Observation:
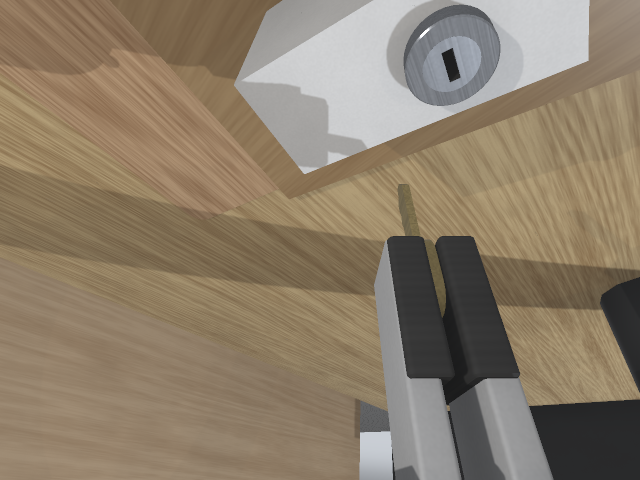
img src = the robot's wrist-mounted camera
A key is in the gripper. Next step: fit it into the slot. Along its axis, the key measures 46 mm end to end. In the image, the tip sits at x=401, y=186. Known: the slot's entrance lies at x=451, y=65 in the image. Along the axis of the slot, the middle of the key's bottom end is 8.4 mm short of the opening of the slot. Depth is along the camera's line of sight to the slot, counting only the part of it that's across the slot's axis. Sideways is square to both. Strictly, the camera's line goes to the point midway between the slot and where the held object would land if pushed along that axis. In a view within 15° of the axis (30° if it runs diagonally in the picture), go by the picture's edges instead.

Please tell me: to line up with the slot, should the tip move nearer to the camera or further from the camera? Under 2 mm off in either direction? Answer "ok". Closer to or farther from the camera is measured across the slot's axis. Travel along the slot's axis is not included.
Nearer

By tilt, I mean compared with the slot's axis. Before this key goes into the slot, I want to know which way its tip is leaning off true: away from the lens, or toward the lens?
Toward the lens

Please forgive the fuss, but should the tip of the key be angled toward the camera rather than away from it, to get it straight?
No

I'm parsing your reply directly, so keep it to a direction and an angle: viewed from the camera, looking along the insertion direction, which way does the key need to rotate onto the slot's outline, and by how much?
counterclockwise 30°

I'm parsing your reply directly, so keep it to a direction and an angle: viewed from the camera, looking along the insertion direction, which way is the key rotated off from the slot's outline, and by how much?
clockwise 30°

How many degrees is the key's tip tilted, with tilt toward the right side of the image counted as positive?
-4°

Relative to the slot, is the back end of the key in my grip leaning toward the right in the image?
Yes

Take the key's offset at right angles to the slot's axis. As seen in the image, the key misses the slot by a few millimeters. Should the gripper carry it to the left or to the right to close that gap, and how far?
To the right, 18 mm
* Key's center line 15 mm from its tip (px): x=409, y=223
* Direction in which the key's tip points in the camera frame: [0.00, -0.80, 0.60]
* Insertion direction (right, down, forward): [0.08, -0.80, 0.60]
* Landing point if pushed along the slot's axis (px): x=399, y=168
